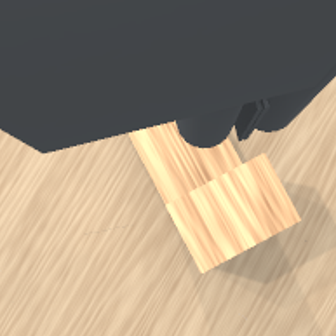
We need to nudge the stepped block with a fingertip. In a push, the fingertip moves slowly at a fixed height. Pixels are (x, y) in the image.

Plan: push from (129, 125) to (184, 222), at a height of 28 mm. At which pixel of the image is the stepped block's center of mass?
(215, 199)

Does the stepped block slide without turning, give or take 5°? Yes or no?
No
